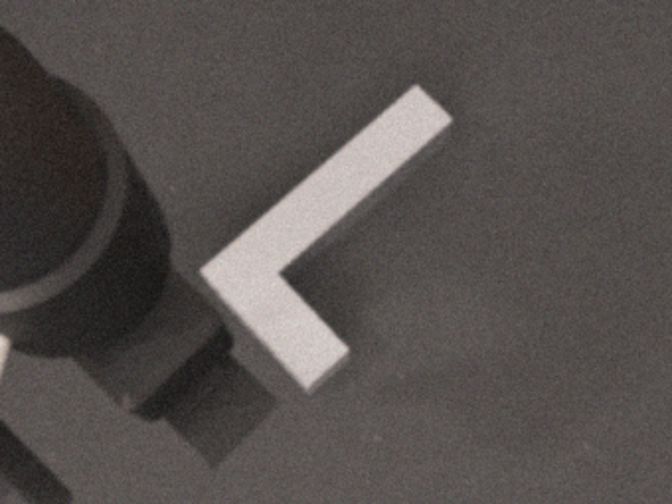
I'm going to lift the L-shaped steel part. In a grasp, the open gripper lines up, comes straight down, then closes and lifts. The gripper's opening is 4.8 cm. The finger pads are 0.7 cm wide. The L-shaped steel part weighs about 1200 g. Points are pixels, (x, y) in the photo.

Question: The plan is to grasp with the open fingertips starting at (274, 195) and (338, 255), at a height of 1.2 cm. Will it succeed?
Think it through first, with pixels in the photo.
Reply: Way in: clear.
The fingers overlap it by 1.7 cm from their tips.
Width at the pads: 2.7 cm
Once gripped, the pads press on it head-on.
Weight: about 1200 g
Center of mass: (320, 236), 1.0 cm horizontally from the middle of where it's gripped
The pads can hold that.
Answer: Yes.
